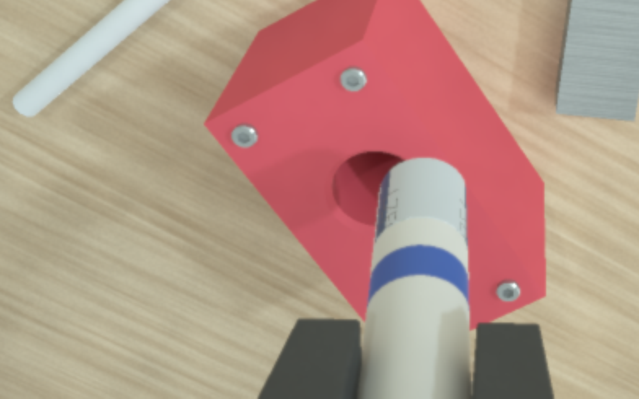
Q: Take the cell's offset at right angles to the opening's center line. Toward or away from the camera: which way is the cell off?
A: Toward the camera
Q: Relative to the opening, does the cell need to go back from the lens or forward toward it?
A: Back from the lens, 15 mm.
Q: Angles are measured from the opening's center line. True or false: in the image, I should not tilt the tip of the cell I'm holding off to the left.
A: True
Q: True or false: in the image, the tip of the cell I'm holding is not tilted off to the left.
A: False
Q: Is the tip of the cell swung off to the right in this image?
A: No.
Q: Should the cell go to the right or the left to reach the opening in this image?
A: The left
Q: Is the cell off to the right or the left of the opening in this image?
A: The right
